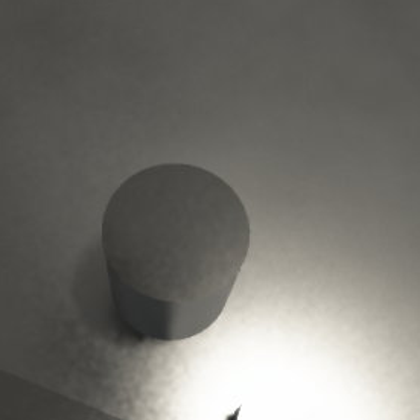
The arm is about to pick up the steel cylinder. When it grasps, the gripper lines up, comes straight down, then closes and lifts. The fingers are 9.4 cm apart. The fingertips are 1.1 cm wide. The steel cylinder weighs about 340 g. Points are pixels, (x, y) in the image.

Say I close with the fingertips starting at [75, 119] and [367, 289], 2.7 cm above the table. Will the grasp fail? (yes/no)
yes
